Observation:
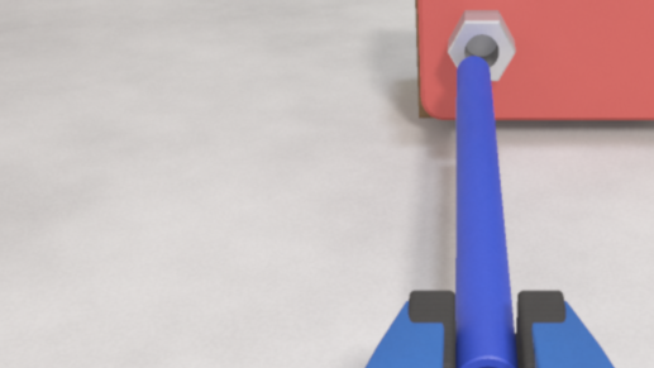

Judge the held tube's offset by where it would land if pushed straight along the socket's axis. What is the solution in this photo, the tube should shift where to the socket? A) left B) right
B

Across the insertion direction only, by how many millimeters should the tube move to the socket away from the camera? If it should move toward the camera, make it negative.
-3.7 mm

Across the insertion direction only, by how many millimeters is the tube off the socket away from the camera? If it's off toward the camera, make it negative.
+3.7 mm
